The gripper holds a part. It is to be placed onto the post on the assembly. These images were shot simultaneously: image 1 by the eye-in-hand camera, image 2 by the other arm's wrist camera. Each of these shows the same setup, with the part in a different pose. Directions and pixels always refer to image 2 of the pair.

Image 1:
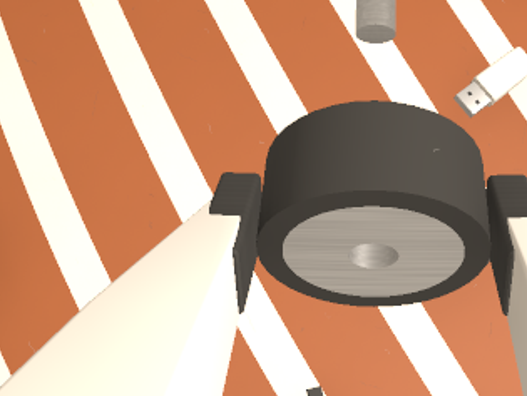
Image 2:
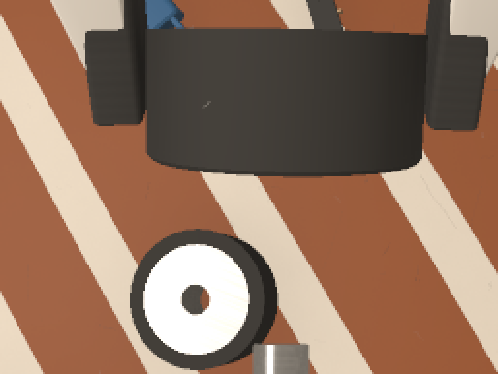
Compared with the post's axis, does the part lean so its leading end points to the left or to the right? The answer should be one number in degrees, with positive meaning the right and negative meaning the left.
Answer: 0
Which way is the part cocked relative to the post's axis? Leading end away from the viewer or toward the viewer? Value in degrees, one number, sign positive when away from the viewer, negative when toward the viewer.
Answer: 19
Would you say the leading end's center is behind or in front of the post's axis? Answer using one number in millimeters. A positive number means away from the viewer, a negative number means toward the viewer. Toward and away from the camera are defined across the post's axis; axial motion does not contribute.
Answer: 1.4
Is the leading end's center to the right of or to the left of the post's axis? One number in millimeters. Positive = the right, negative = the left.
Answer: 0.0
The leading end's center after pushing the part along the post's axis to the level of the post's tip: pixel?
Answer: [281, 344]

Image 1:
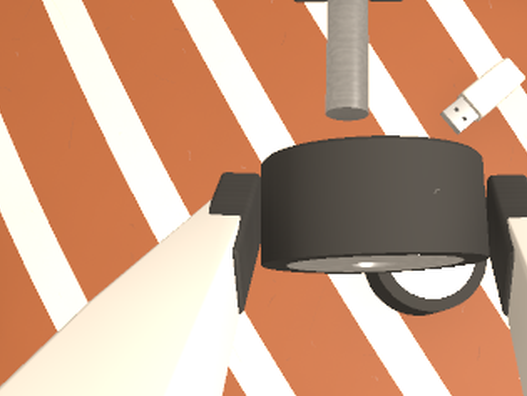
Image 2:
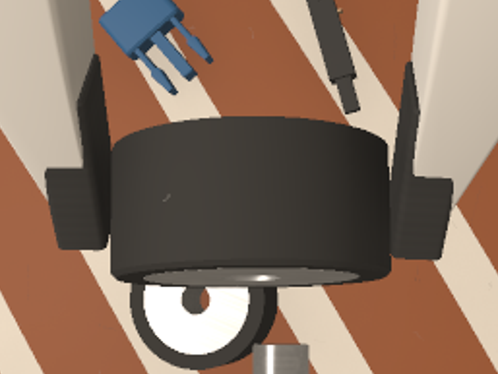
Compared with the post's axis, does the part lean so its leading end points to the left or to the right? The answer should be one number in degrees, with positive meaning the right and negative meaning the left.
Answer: 1
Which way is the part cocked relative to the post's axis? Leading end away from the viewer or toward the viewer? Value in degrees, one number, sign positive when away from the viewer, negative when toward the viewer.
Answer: -2
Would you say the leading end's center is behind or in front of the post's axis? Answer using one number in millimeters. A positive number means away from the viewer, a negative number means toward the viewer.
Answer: -0.2
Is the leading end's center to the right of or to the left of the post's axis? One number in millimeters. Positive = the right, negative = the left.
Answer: -5.2
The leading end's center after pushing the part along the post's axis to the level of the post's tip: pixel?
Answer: [250, 343]

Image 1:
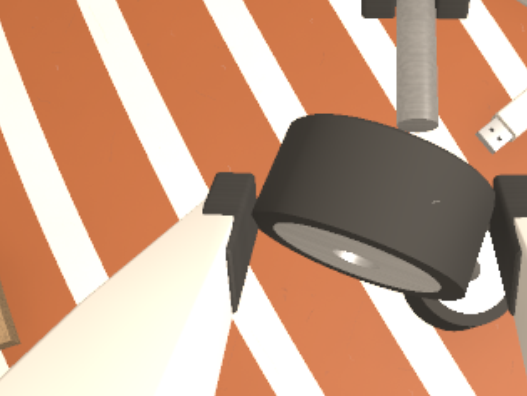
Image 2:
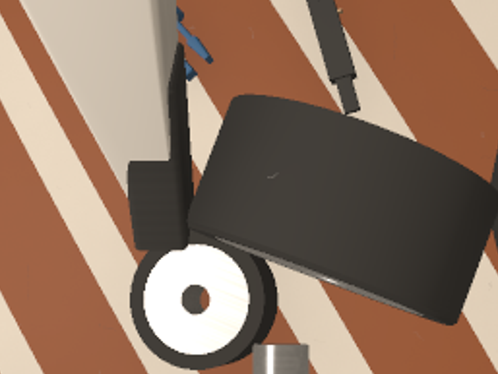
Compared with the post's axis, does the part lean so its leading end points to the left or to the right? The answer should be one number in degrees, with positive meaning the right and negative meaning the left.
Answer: -20
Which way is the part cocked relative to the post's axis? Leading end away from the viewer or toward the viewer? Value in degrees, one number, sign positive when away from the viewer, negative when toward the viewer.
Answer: 2
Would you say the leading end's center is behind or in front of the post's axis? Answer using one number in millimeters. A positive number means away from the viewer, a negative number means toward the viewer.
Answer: -5.3
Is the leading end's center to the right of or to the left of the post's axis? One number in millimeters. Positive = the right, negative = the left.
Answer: 6.0
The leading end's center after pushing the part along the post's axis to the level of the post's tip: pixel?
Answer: [318, 345]

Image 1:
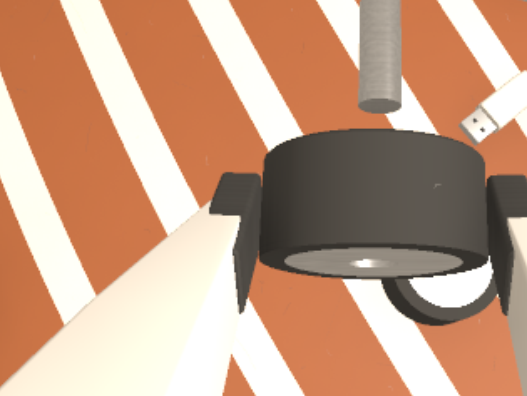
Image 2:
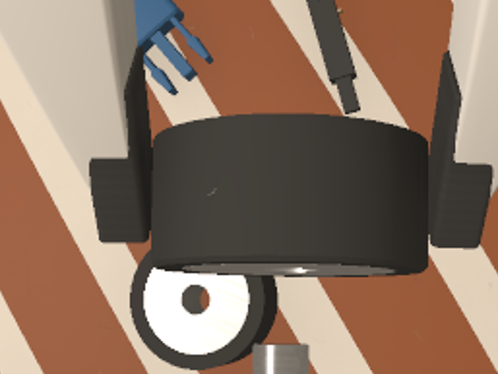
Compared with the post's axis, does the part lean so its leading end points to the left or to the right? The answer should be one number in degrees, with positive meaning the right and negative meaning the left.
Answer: 0
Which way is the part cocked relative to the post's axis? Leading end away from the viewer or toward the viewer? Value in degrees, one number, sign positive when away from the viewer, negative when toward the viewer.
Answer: 0
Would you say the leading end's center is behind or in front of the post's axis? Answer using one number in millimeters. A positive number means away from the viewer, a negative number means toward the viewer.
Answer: 1.3
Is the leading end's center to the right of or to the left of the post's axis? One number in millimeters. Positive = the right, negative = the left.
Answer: 1.1
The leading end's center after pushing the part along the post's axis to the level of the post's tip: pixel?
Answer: [288, 344]
